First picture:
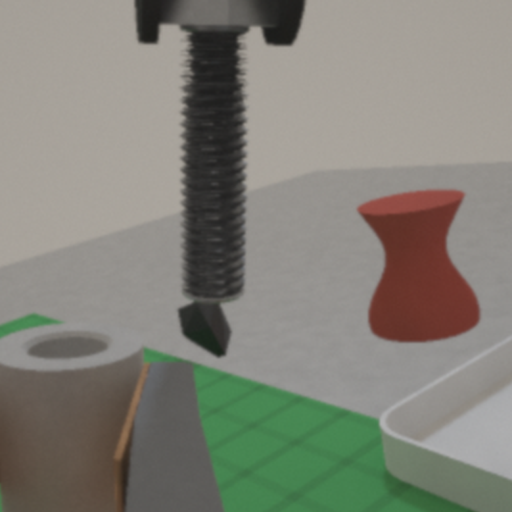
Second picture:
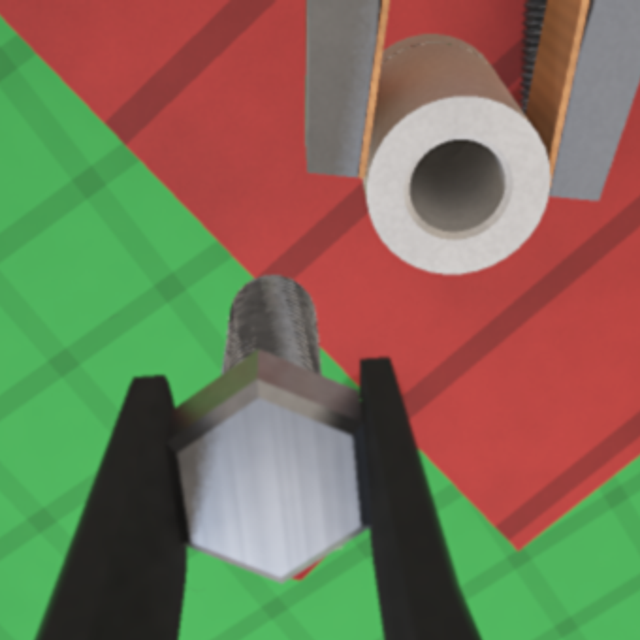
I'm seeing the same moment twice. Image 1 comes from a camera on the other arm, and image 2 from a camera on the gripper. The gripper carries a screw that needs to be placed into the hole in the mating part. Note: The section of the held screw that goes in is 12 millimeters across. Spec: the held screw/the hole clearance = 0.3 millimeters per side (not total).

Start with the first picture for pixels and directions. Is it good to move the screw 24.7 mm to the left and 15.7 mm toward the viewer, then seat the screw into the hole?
Not yet. Swing the screw's rear end 6° away from the viewer, pivoting on its leading end. Then make that move, and slide it straight in.
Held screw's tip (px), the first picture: [213, 292]
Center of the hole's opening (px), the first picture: [67, 344]
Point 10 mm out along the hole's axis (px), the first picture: [64, 282]
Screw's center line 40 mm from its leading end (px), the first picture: [214, 63]
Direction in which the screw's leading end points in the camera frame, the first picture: [-0.02, 0.94, 0.34]
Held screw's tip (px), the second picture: [272, 315]
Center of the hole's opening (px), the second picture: [458, 188]
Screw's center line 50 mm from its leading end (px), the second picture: [270, 466]
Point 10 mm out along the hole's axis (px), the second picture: [468, 213]
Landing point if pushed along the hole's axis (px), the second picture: [272, 304]
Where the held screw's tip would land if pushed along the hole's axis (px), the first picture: [213, 312]

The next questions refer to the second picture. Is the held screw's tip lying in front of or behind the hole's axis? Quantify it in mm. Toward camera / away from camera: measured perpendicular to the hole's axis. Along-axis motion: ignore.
Behind, 11.2 mm

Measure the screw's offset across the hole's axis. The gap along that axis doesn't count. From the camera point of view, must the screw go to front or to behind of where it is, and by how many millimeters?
To front, 11.2 mm
